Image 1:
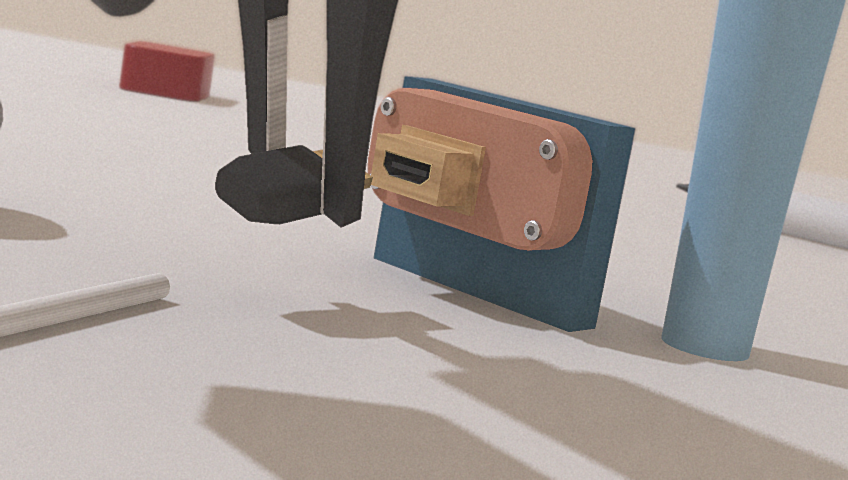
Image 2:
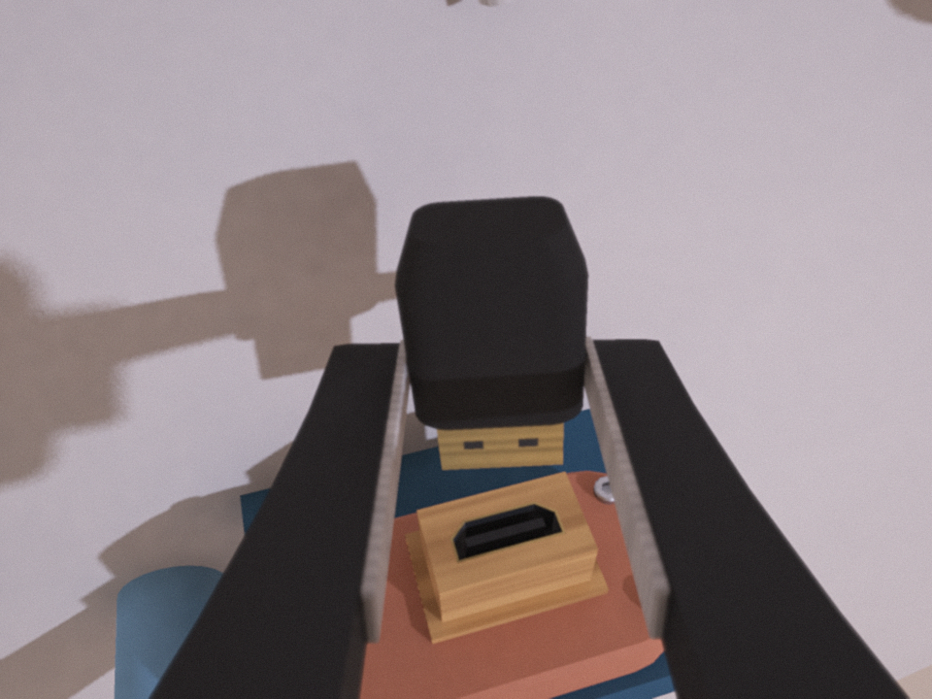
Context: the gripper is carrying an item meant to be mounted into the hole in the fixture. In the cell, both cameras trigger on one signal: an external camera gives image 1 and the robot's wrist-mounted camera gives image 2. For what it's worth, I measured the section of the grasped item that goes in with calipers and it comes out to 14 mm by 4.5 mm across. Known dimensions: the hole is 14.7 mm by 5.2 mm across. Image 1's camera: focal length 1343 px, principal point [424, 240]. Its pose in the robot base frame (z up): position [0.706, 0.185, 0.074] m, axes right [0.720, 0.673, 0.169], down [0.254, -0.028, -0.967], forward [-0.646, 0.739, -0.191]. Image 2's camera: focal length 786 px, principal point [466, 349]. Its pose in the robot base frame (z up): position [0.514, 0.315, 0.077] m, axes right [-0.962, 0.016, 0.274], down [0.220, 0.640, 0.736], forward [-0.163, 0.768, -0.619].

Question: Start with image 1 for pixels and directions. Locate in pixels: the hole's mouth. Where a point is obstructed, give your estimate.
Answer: [406, 169]
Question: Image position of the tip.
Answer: [350, 170]
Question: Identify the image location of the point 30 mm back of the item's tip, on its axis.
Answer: [245, 193]
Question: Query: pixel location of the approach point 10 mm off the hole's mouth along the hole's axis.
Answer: [376, 168]
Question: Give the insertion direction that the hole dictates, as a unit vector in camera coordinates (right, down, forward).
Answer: [0.67, -0.03, 0.74]
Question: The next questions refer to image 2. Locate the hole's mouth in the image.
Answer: [505, 529]
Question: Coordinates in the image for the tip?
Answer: [501, 453]
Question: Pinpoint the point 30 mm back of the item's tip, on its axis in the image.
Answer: [488, 240]
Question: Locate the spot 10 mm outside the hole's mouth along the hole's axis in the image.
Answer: [507, 492]
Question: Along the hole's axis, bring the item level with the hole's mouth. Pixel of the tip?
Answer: [499, 528]
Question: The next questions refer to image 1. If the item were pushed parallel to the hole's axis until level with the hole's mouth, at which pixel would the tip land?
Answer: [408, 171]
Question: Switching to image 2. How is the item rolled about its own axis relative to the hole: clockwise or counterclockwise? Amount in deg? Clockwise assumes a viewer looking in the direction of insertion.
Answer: Clockwise, 15°
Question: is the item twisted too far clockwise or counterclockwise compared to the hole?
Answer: clockwise
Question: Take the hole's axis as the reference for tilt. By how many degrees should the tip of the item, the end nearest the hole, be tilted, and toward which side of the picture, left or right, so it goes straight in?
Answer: 4° to the left
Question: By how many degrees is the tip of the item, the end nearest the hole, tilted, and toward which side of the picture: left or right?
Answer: 4° to the right
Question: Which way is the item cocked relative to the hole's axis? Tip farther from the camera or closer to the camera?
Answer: Closer
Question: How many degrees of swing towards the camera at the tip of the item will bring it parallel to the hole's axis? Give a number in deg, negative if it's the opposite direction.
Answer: -9
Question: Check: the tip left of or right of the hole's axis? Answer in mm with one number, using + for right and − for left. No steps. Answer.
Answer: -1
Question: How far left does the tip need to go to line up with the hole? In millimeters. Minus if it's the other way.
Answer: -1
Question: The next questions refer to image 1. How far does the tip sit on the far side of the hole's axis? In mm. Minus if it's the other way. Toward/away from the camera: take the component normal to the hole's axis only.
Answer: -1
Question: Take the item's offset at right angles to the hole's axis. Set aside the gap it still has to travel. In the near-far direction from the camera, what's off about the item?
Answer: It's too near the camera.
